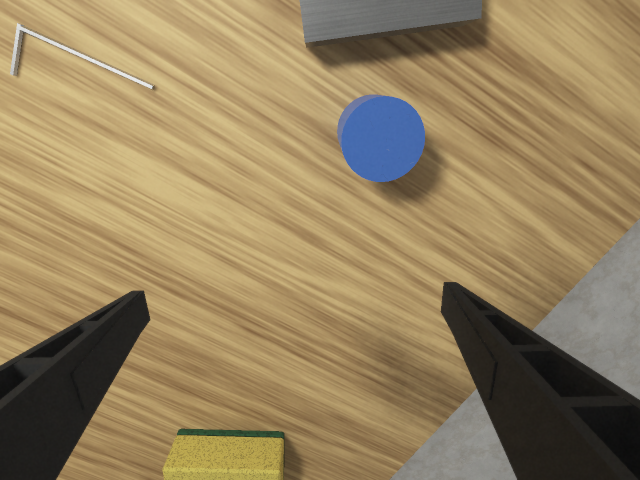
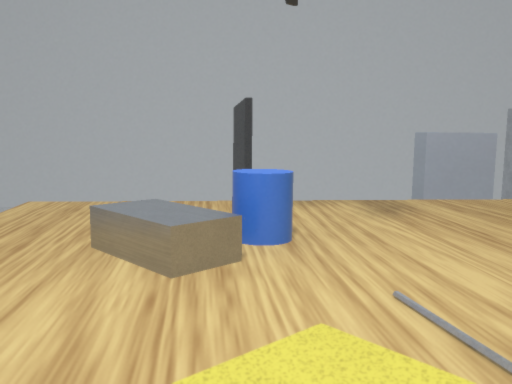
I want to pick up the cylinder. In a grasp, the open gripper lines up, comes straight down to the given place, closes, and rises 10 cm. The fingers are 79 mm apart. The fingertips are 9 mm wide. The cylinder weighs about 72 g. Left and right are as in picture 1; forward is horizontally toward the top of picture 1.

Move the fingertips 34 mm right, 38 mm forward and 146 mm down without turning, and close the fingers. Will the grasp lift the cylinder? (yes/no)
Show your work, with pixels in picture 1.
Open fingertips: (298, 117) and (434, 113)
Their height above the table: 26 mm
Way in: clear.
The fingers overlap it by 25 mm from their tips.
Width at the pads: 42 mm
Once gripped, the pads press on it about 10° from head-on.
Weight: about 72 g
Center of mass: (376, 135), 12 mm horizontally from the middle of where it's gripped
The pads can hold that.
Answer: yes

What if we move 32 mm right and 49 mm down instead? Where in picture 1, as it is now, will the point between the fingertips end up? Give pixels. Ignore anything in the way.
(383, 235)

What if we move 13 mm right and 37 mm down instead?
(338, 248)
